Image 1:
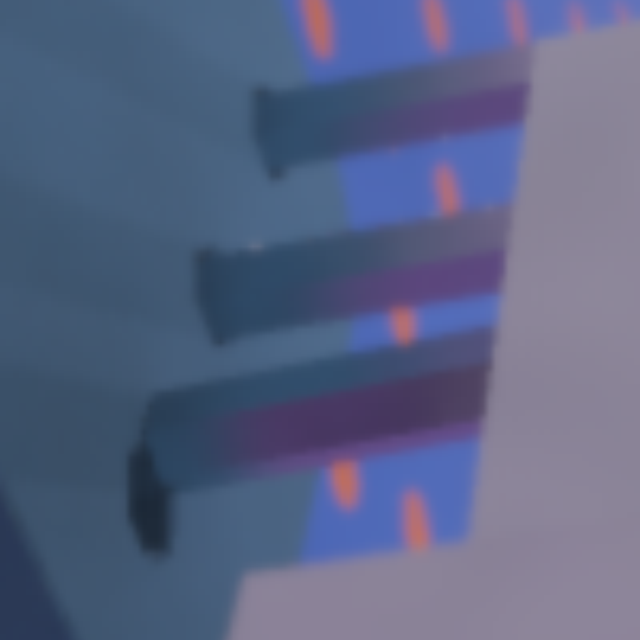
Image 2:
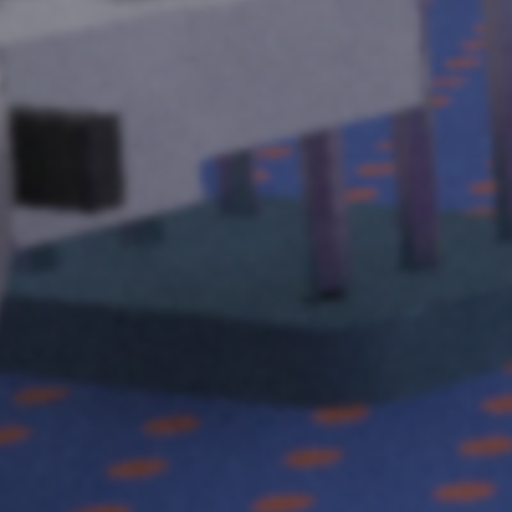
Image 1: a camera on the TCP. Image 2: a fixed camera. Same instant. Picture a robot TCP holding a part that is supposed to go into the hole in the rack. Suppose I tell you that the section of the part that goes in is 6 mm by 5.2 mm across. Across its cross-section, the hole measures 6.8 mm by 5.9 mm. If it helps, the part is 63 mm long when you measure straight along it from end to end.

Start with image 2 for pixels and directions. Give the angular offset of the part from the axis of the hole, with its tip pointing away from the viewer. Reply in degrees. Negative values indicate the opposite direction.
-2
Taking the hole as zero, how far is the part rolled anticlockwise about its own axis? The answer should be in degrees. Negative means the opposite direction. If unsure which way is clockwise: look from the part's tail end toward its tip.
-24
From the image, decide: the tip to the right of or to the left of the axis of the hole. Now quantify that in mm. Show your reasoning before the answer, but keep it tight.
Tip at [332, 289], hole at [320, 297]
Gap along the axis ≈ 0.2 mm
Pushed straight in, it lands at [332, 291]
Its miss has a component of 12.6 px to the right
Scale that way ≈ 7.45 px/mm
Offset = 12.6 / 7.45 = 1.7 mm
Answer: 1.7 mm right
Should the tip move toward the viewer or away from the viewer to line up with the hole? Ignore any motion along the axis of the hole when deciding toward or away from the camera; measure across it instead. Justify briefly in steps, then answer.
Image 2: tip at [332, 289], hole at [320, 297]
Image 1: tip at [160, 444], hole at [151, 503]
Let g be the gap along the axis, d the offset away from image 2's camera, and s the offset to the right in image 2
s ≈ 1.7 mm
In image 2 it looks 0.9 mm out along the axis: 0.98 g + 0.21 d = 0.9
In image 1 it looks -3.2 mm across the axis (down is positive): -0.99 d + 0.14 s = -3.2
Solving: g = 0.2 mm, d = 3.5 mm
Answer: toward
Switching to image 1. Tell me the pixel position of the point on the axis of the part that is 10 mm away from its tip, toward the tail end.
[326, 412]
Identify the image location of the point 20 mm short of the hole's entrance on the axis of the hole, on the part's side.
[498, 449]
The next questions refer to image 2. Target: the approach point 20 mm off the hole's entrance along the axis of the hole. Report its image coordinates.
[311, 155]
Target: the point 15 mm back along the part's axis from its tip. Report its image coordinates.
[323, 183]
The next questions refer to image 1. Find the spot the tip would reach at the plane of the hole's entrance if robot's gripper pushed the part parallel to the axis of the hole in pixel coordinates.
[157, 445]
